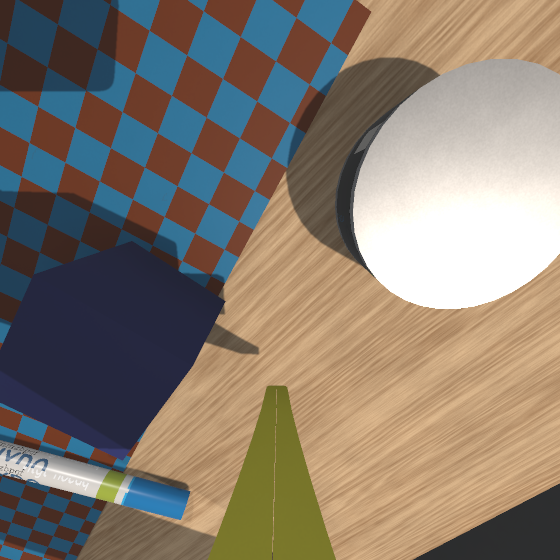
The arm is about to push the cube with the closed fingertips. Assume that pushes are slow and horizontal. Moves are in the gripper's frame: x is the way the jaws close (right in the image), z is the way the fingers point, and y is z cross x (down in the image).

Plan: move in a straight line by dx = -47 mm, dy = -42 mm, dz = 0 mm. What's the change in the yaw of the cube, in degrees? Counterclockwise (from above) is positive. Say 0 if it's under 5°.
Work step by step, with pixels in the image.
The push goes from [276, 388] to [180, 314].
In the image, it goes mostly left.
The center of mass is at [127, 338]. Projected to the push's height, it's at [135, 330].
The push's line passes above the center of mass.
Pushing left, above the center of mass, turns it counterclockwise.
Answer: 24

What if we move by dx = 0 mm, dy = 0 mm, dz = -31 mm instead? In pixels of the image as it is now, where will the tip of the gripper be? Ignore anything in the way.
[275, 441]

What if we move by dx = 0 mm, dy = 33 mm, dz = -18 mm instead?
[274, 466]
